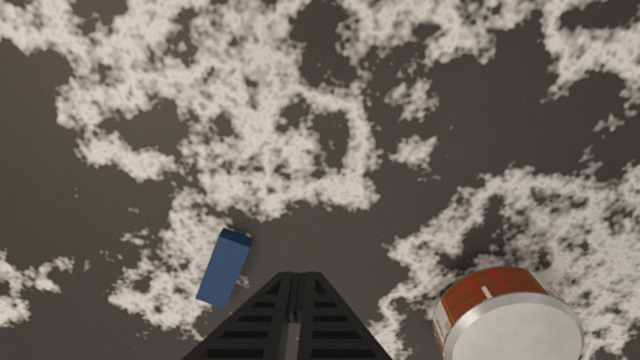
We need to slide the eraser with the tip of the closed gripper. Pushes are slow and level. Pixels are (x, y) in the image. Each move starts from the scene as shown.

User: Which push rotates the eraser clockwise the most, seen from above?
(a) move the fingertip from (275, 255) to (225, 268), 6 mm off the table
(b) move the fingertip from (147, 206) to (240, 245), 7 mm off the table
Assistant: (b)

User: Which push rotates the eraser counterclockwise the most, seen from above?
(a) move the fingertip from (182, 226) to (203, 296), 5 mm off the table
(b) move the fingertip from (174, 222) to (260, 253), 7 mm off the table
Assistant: (a)

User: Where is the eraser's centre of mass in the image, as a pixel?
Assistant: (223, 268)

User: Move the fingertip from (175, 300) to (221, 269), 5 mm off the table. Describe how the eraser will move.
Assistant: It slides, and turns counterclockwise by about 30° (seen from above).

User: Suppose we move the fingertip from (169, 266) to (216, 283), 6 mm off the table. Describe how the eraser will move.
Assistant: It slides, and turns counterclockwise by about 35° (seen from above).

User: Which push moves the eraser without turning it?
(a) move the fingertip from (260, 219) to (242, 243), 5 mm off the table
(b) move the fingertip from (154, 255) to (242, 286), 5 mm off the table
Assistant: (a)

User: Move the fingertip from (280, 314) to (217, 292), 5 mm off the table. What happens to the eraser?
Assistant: It slides, and turns clockwise by about 30° (seen from above).

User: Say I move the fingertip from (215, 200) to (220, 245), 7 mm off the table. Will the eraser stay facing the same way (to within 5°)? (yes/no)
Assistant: yes

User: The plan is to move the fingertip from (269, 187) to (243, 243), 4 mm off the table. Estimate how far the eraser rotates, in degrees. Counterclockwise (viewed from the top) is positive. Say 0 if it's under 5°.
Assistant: 0
